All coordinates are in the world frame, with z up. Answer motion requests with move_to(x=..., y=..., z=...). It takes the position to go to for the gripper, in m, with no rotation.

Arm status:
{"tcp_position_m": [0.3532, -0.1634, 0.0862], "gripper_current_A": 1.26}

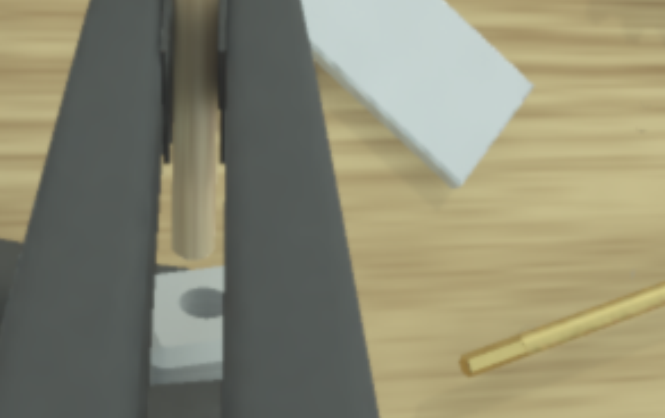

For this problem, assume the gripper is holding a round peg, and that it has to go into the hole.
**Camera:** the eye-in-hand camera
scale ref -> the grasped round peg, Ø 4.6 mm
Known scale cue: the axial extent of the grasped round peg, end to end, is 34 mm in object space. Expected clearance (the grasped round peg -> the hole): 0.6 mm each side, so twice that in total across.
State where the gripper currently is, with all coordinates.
[0.3532, -0.1634, 0.0862]
